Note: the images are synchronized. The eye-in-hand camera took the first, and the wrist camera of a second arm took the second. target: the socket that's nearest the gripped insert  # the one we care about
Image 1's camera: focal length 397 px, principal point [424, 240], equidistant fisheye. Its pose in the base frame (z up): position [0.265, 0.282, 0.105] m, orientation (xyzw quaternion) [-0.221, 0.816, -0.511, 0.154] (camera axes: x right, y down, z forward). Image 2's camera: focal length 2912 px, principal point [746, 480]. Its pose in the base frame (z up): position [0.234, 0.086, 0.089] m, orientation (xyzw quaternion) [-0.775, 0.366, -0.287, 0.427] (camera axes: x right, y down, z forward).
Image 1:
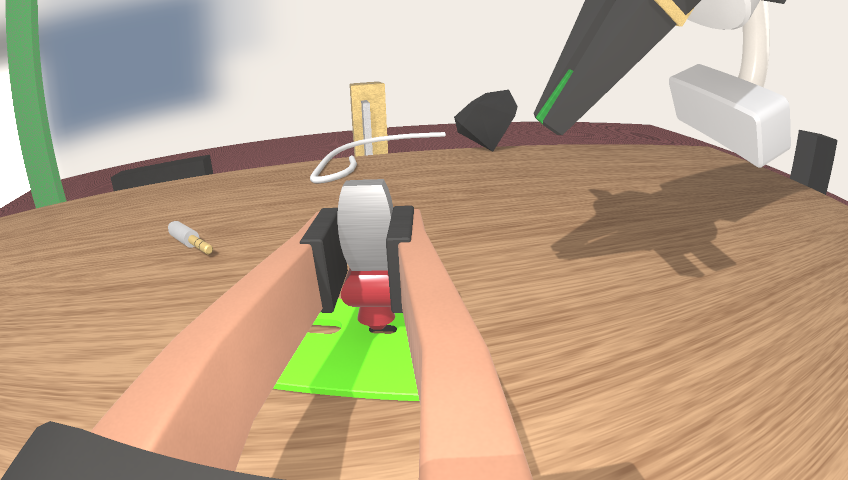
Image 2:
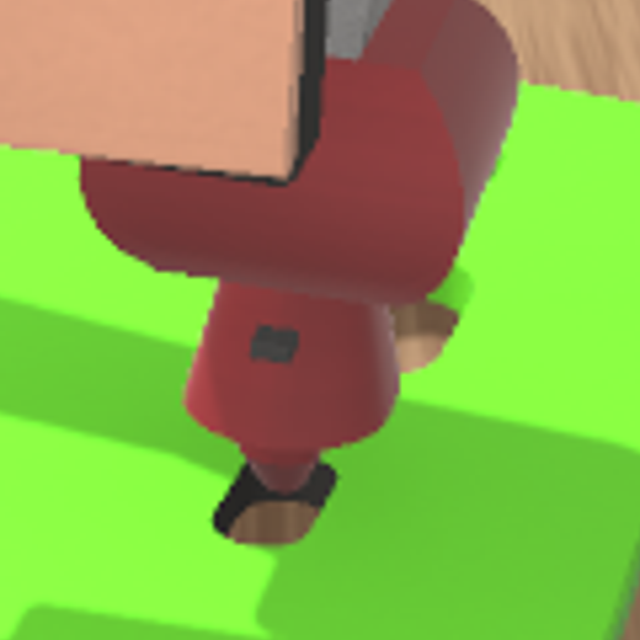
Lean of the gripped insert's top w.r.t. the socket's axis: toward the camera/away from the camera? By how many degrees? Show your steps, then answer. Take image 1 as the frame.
Bottom at [377, 327]
50 mm back along its center line: [365, 211]
If it were straight, that would be at [365, 211]
The difference has a component of 0.0 px away from the camera
At about 1.03 px/mm, that's 0.0 / 1.03 = 0.0 mm
Its top leans asin(0.0 / 50) = 0° that way
=> 0°
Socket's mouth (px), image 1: [382, 329]
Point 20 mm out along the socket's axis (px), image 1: [378, 287]
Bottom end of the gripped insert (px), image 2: [288, 471]
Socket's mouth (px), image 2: [275, 498]
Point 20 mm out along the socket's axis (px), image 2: [296, 180]
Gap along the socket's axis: 0.7 mm
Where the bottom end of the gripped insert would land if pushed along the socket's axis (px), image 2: [287, 481]
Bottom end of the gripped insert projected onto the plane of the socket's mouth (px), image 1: [377, 328]

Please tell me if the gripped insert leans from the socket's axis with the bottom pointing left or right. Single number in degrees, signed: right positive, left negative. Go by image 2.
0

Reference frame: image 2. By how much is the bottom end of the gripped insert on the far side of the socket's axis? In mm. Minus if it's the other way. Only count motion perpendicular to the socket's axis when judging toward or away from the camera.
2.1

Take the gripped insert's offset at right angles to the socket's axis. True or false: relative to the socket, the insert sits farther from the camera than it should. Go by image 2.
True
